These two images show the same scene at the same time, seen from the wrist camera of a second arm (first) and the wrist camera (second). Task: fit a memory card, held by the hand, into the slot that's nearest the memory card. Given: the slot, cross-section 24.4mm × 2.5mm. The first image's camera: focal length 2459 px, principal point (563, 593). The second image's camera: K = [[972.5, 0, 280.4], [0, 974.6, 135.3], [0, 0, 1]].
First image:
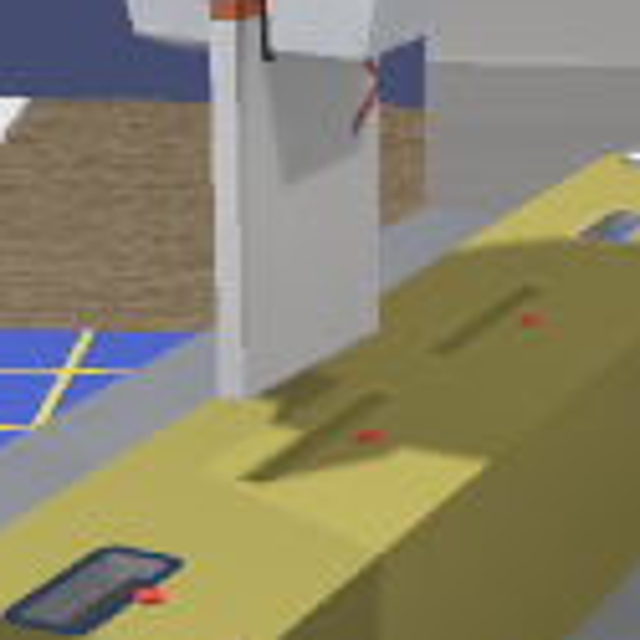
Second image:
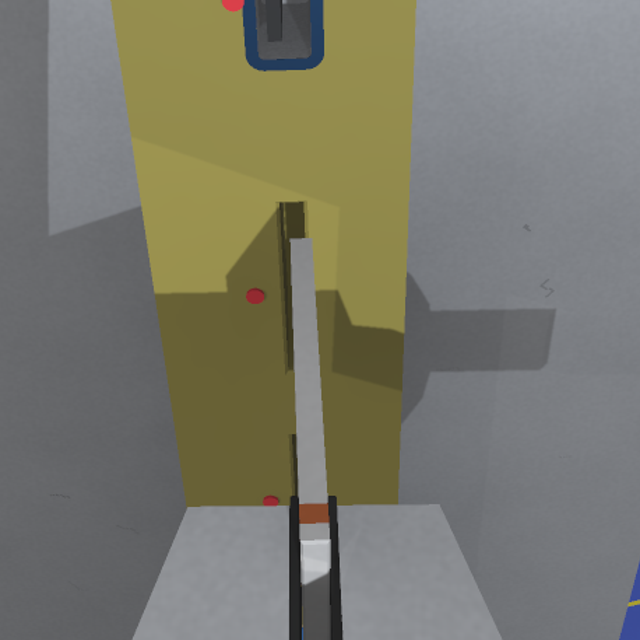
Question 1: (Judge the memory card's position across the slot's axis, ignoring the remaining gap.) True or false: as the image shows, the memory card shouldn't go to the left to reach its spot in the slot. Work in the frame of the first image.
True
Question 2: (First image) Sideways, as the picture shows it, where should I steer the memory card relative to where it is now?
Further right
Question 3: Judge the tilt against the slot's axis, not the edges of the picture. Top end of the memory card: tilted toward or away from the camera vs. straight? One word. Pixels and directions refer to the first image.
away
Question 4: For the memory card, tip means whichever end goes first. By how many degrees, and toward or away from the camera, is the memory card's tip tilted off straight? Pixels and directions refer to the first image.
3 degrees, toward the camera.
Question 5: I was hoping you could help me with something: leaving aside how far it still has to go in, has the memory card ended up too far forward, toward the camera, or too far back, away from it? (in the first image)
forward
